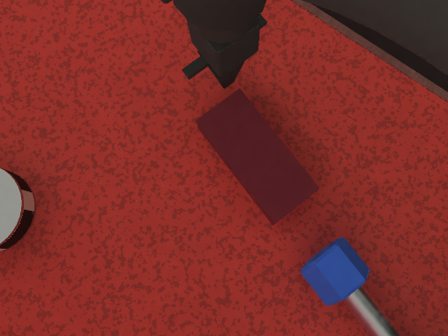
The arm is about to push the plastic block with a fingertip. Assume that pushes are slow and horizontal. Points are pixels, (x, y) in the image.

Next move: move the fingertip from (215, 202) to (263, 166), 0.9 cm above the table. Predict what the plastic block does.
It slides, and turns counterclockwise by about 20° (seen from above).
